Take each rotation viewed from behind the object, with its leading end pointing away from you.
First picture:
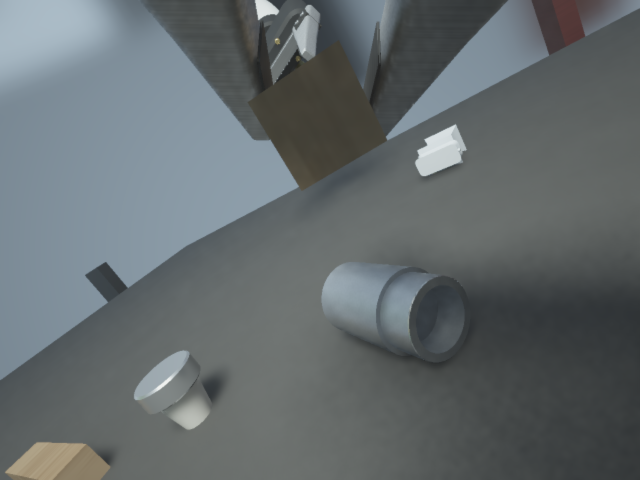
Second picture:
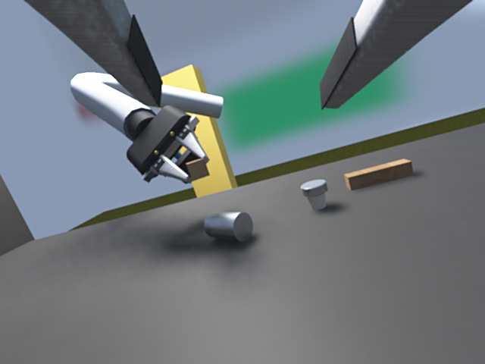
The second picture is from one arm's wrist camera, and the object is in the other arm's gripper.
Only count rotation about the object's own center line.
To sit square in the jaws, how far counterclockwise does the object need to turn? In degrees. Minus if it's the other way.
-32

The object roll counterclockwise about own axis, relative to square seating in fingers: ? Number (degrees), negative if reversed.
32
